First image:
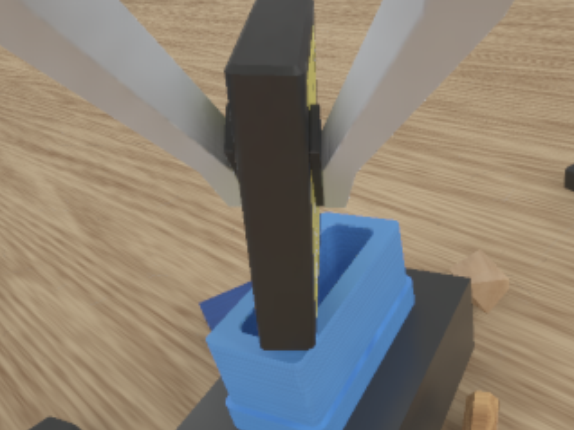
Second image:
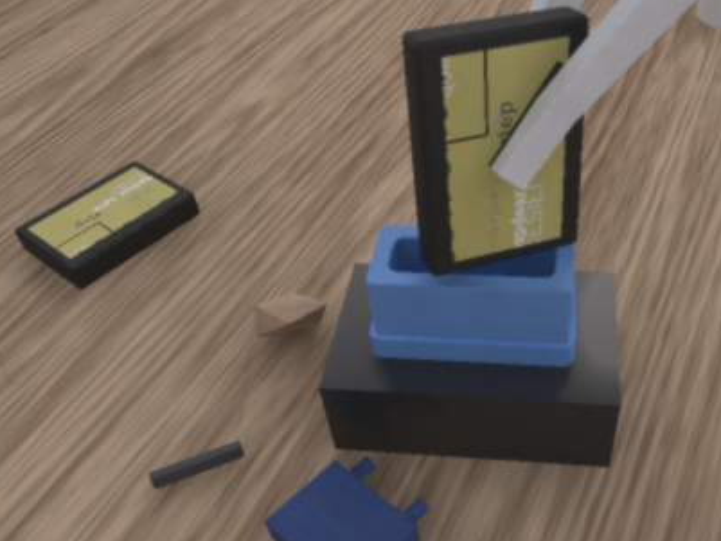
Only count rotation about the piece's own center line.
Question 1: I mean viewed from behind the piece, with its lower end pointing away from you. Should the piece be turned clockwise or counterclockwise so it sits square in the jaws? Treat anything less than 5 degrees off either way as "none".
none

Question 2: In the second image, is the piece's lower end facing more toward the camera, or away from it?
away

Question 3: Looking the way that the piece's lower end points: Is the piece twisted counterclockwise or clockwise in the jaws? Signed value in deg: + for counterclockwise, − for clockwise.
0
